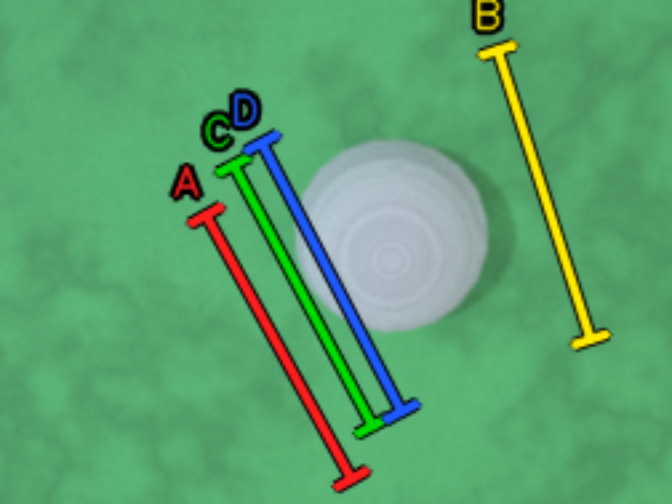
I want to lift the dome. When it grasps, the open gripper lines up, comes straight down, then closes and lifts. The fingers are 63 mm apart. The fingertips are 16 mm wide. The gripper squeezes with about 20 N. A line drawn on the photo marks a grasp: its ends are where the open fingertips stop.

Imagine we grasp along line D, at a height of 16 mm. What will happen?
It slips out of the fingers as they lift.
